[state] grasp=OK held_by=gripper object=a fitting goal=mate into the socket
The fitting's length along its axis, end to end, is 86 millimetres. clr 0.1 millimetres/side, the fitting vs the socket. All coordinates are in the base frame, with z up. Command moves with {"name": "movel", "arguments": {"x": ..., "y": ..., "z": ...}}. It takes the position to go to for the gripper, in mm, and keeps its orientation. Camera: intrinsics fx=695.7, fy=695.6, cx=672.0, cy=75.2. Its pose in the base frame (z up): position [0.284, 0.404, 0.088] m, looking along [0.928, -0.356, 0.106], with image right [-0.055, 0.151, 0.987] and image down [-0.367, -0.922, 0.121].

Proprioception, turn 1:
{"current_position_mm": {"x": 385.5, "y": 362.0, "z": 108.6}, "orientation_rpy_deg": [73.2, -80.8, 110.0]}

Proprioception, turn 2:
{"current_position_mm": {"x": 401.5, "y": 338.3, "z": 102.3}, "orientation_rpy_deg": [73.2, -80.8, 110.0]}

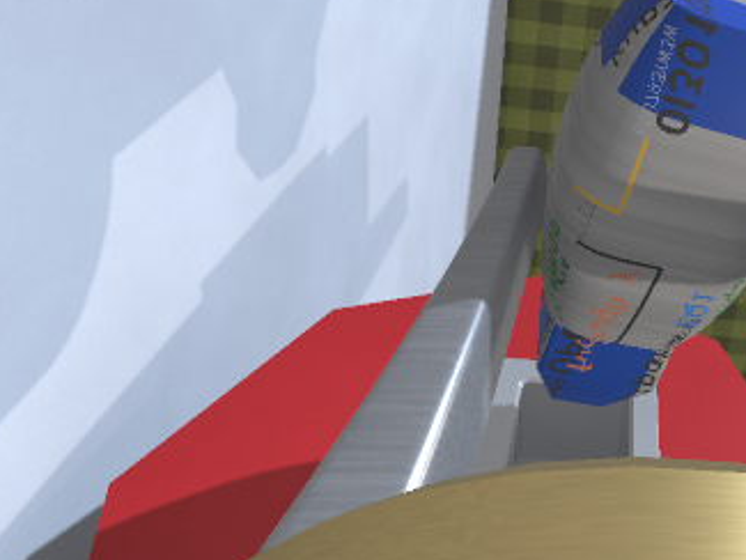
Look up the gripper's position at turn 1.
{"x": 385.5, "y": 362.0, "z": 108.6}
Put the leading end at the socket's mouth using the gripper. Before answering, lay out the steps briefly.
Now at {"x": 401.5, "y": 338.3, "z": 102.3}
Move by {"x": -4.1, "y": -8.5, "z": 0.2}
x: 401.5 - 4.1 = 397.4
y: 338.3 - 8.5 = 329.8
z: 102.3 + 0.2 = 102.5
Final answer: {"name": "movel", "arguments": {"x": 397.4, "y": 329.8, "z": 102.5}}
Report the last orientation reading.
[73.2, -80.8, 110.0]
